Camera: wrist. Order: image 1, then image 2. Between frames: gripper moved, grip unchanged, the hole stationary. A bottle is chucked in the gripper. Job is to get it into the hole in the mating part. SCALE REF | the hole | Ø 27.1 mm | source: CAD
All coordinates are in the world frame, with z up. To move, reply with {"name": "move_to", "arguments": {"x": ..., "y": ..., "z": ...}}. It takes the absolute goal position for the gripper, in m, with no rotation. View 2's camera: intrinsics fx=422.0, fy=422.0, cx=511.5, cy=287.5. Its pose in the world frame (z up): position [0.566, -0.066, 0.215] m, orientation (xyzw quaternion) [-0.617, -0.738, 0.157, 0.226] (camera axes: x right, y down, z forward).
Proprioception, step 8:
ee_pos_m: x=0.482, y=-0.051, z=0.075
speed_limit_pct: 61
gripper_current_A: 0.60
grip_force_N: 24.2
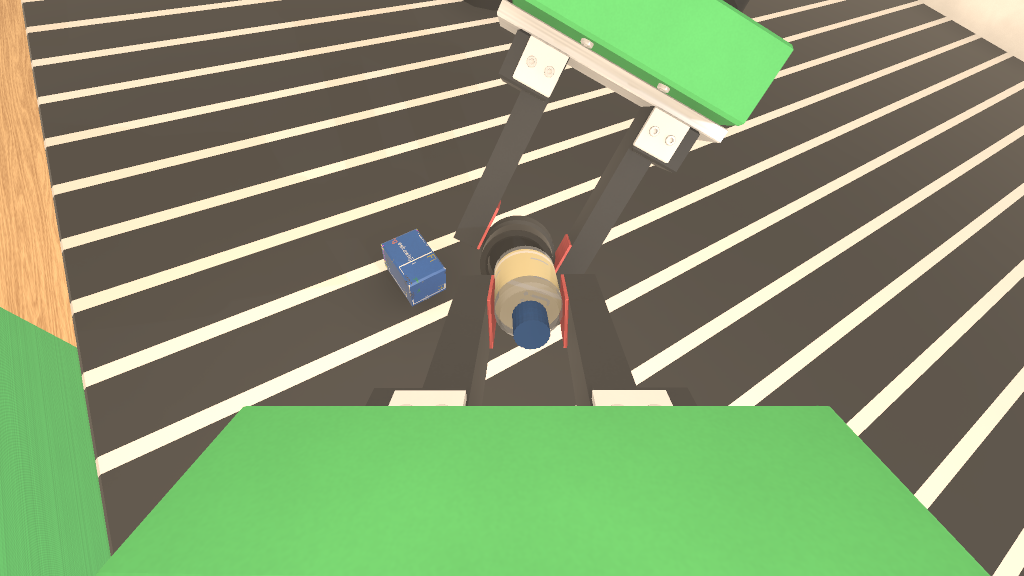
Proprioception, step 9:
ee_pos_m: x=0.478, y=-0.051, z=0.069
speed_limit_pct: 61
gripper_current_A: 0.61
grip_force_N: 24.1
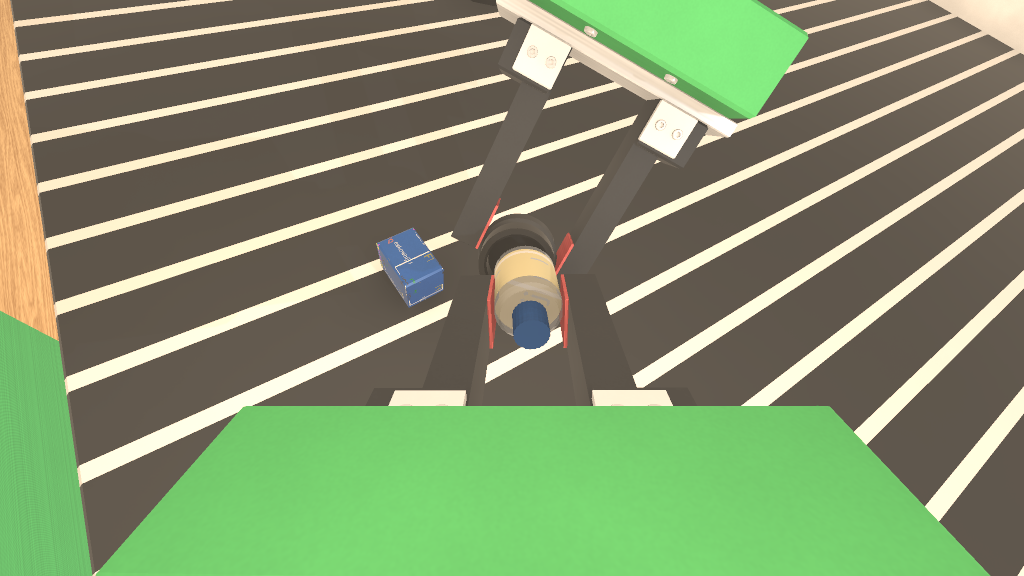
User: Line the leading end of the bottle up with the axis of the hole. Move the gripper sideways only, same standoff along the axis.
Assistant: {"name": "move_to", "arguments": {"x": 0.478, "y": -0.054, "z": 0.069}}
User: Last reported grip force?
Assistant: 24.1 N
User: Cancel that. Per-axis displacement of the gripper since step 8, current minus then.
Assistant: x=-0.004, y=0.000, z=-0.006
